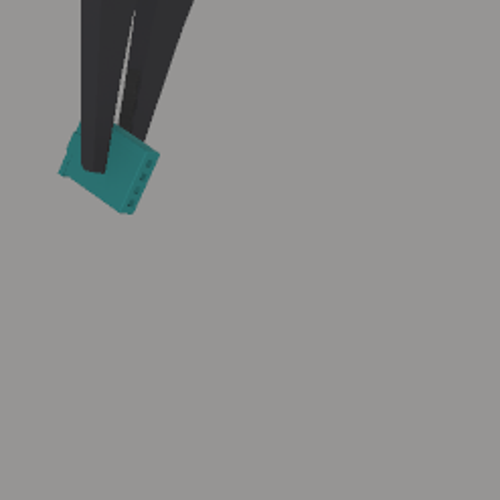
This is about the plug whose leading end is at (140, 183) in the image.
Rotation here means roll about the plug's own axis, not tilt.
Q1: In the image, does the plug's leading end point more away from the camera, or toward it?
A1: toward
